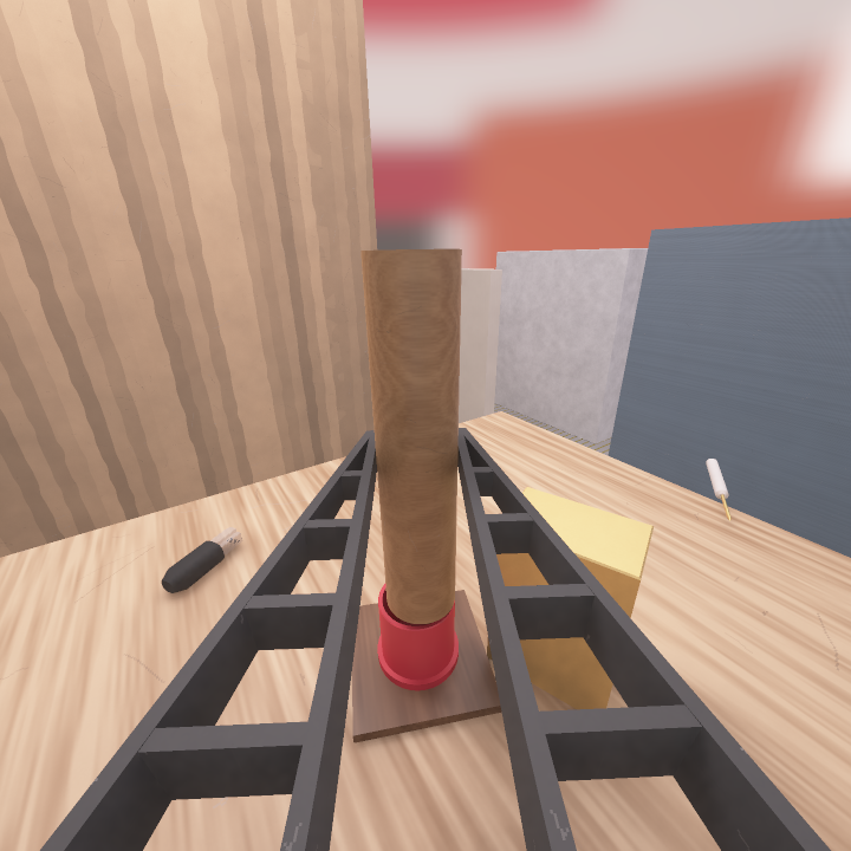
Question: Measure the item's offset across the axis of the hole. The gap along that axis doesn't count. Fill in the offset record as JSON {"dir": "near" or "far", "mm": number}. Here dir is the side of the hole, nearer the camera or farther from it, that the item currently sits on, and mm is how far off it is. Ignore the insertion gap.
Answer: {"dir": "near", "mm": 1.4}

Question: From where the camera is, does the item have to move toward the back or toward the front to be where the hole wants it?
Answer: back

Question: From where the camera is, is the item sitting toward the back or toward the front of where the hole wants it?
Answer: front

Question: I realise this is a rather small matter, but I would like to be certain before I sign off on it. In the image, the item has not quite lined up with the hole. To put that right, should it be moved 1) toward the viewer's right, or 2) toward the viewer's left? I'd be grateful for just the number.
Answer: 2

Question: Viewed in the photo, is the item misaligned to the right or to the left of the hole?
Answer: Right
